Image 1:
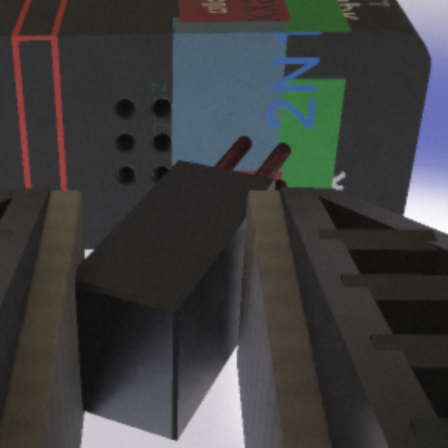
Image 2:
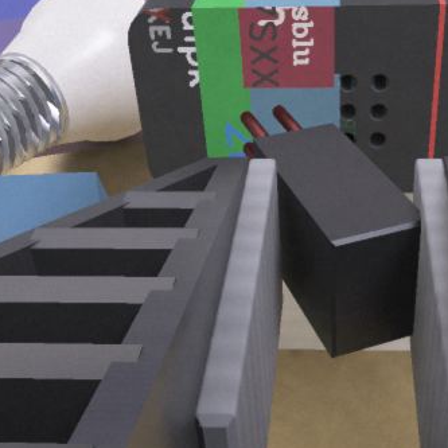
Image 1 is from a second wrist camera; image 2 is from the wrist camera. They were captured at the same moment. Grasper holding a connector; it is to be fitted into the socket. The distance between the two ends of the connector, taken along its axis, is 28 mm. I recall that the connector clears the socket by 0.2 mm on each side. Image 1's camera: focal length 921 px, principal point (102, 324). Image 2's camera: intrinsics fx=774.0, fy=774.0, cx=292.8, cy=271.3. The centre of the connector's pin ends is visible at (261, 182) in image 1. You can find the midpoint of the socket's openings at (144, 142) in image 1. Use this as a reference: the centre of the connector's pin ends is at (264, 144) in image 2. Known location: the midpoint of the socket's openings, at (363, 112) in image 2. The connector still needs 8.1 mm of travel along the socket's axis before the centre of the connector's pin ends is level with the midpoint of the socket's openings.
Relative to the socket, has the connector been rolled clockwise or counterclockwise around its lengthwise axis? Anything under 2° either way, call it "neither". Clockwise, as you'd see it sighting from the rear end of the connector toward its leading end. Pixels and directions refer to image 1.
neither
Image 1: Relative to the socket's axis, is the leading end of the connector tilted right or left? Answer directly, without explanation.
right
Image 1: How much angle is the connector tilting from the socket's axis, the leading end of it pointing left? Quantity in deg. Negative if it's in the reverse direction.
-24
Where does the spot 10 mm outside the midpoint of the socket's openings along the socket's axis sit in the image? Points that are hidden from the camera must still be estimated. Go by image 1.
(141, 192)
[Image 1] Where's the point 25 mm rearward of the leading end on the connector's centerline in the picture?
(141, 338)
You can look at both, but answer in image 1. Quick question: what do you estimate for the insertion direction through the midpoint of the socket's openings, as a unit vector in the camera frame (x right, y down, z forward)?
[0.06, -0.59, 0.80]
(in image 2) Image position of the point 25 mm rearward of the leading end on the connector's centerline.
(363, 271)
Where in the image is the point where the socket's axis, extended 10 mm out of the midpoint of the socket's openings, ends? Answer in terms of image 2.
(364, 153)
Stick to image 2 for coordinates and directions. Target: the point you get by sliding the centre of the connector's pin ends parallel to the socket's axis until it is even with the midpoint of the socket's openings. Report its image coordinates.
(270, 112)
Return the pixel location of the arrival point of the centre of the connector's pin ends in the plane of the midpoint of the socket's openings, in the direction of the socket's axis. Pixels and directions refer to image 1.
(254, 142)
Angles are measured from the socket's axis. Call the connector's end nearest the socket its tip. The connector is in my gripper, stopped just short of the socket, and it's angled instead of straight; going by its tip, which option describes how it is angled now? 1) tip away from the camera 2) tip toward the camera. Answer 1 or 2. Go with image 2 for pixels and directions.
1
